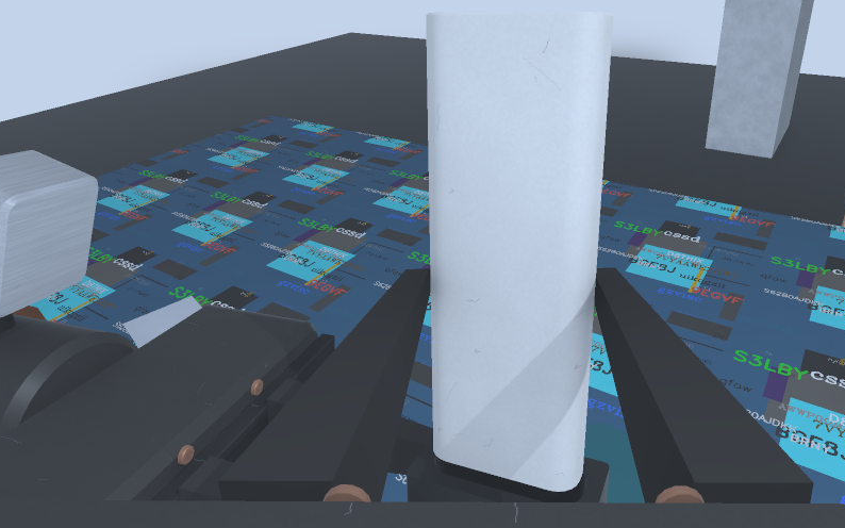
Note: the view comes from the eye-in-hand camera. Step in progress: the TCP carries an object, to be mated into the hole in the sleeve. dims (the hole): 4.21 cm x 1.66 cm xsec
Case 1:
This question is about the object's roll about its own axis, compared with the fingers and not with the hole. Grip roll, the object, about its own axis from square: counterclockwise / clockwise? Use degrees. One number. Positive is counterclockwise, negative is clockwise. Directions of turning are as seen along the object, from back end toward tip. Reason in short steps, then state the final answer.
Across its tip, its midline runs from [439, 440] to [579, 478]
Square in the fingers, that would run from [432, 456] to [580, 460]
So it's rolled about 20° clockwise
So: -20
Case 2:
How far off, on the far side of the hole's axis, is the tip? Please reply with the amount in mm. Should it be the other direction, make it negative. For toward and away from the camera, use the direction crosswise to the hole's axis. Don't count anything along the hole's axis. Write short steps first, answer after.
Tip at [506, 458], hole at [508, 469]
Gap along the axis ≈ 3.6 mm
Pushed straight in, it lands at [506, 469]
Its miss has a component of 1.0 px to the near side
Scale that way ≈ 2.49 px/mm
Offset = 1.0 / 2.49 = 0.4 mm
So: -0.4
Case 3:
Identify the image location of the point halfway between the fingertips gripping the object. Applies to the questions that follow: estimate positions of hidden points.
[510, 277]
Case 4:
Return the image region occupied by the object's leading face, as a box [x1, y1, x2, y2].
[435, 430, 580, 491]
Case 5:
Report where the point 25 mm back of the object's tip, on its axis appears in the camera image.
[508, 376]
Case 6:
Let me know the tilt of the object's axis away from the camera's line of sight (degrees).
52
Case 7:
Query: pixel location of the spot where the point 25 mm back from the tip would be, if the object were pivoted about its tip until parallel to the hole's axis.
[508, 376]
